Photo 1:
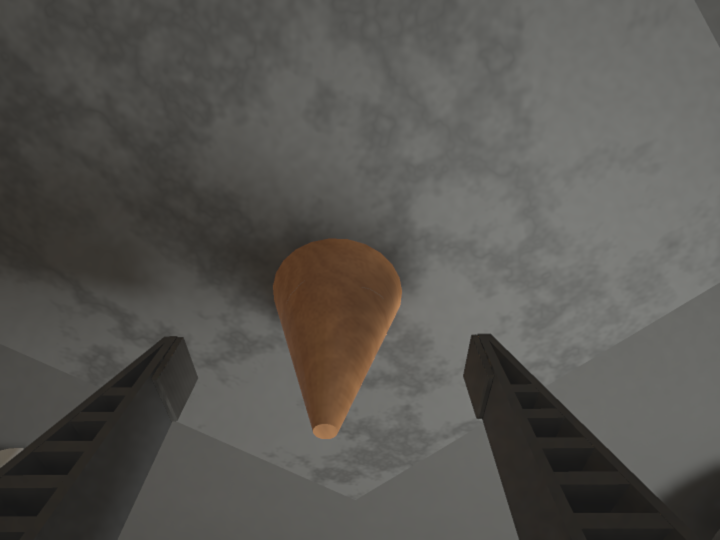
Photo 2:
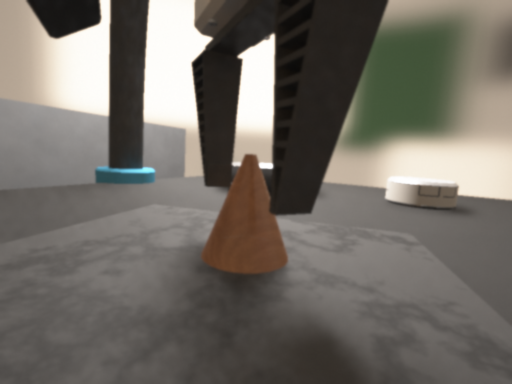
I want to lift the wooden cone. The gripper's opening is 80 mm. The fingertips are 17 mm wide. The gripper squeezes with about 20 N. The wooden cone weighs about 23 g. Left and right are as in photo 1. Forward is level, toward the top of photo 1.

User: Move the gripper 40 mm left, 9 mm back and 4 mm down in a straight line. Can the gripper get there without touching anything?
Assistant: No
